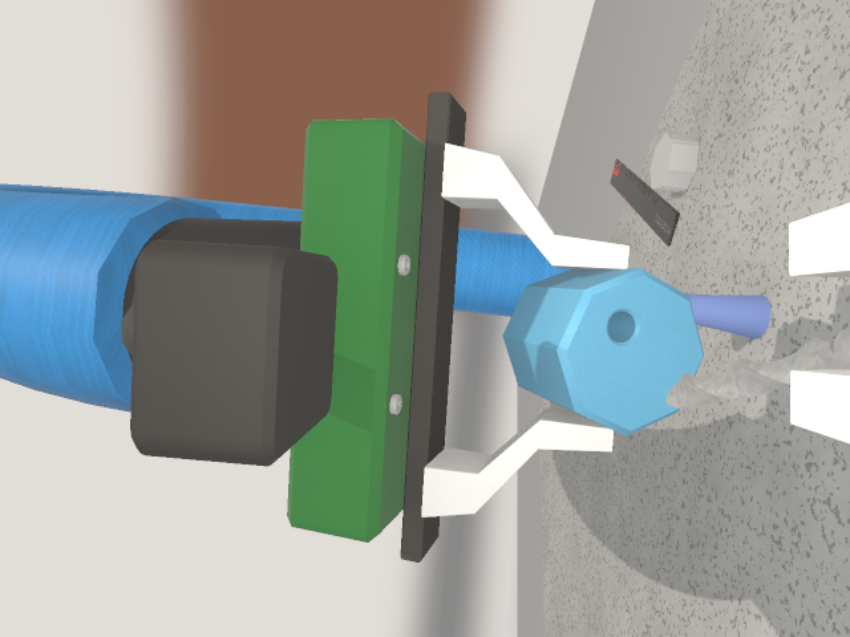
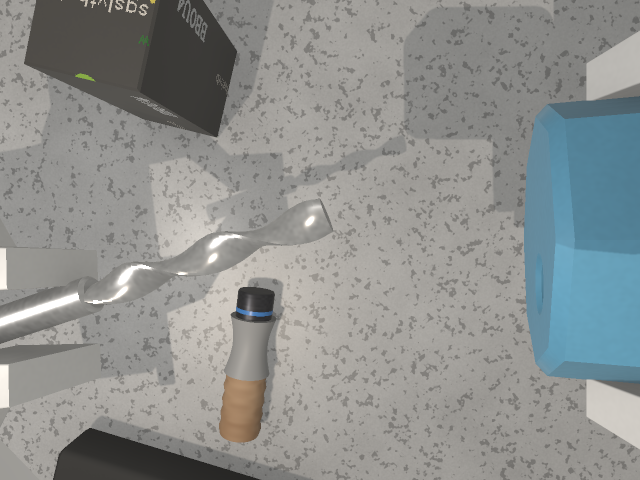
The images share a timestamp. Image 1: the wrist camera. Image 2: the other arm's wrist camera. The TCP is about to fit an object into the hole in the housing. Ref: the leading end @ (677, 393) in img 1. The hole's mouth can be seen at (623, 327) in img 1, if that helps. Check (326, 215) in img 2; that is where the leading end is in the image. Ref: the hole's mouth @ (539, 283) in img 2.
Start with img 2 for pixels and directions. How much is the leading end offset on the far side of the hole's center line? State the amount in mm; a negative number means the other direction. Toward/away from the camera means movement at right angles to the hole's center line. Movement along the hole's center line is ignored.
-7

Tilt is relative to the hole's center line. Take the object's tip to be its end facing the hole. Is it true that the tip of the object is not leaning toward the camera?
Yes

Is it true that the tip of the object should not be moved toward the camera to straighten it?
No

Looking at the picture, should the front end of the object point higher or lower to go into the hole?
lower

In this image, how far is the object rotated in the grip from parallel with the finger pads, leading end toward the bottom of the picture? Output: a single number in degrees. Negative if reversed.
-13

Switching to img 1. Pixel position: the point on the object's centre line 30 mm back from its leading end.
(800, 365)

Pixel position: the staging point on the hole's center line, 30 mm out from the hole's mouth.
(723, 343)

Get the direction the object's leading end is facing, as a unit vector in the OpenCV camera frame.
[-0.11, 0.24, 0.97]

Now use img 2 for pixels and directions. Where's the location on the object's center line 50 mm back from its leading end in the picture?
(33, 313)

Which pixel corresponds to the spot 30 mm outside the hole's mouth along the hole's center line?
(328, 277)

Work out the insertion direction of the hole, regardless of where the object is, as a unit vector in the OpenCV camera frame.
[0.94, 0.00, -0.34]

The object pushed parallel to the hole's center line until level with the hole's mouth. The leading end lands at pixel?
(546, 211)

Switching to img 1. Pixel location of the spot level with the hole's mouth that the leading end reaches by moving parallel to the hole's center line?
(592, 367)

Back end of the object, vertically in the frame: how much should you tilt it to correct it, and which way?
16°, down

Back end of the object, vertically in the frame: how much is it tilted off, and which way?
16°, up

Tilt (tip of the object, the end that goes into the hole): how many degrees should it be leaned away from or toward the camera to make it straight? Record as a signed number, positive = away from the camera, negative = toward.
-13°

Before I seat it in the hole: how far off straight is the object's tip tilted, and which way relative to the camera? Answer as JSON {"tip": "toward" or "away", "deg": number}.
{"tip": "away", "deg": 13}
